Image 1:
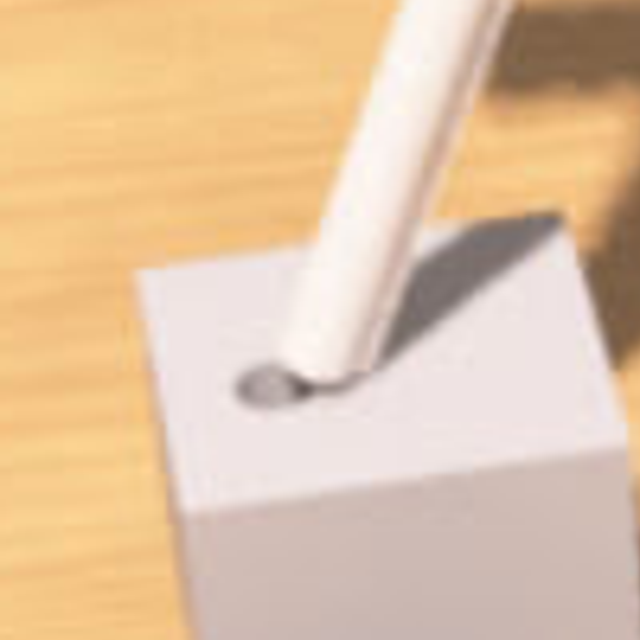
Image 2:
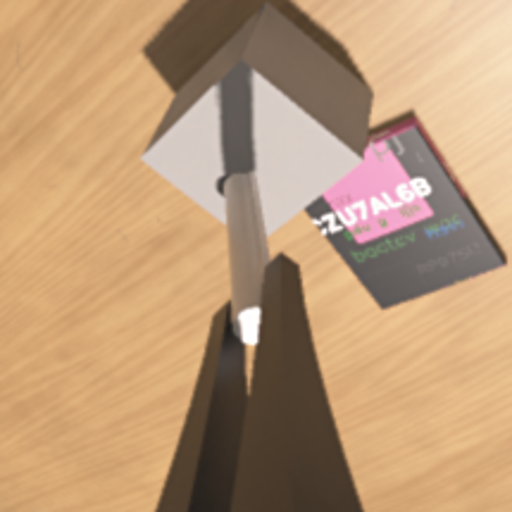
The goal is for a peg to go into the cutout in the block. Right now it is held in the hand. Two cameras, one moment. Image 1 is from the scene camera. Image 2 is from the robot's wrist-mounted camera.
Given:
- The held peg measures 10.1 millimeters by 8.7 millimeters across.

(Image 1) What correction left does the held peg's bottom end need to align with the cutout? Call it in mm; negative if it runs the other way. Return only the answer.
4.5
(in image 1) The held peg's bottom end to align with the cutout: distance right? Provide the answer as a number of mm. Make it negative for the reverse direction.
-4.5
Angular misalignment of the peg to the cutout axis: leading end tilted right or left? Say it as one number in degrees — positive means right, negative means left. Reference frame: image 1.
-21.8
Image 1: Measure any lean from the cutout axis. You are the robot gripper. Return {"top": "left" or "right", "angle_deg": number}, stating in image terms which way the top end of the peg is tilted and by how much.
{"top": "right", "angle_deg": 21.8}
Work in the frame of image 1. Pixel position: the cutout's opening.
(276, 385)
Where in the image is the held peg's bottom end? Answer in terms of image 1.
(316, 358)
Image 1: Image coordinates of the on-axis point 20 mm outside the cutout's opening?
(258, 231)
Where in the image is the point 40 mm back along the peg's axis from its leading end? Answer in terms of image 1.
(431, 48)
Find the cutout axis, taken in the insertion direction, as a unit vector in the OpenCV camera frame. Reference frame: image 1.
[0.06, 0.82, 0.57]
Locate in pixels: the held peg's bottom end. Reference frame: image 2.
(239, 187)
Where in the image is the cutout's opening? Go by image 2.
(230, 187)
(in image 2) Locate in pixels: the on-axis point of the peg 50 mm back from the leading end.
(248, 270)
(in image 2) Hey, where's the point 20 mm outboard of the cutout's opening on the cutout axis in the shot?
(213, 232)
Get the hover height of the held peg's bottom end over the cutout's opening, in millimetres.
3.2 mm
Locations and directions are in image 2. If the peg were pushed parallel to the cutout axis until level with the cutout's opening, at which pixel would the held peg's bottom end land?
(242, 180)
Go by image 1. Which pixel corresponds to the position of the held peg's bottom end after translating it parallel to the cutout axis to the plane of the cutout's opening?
(319, 383)
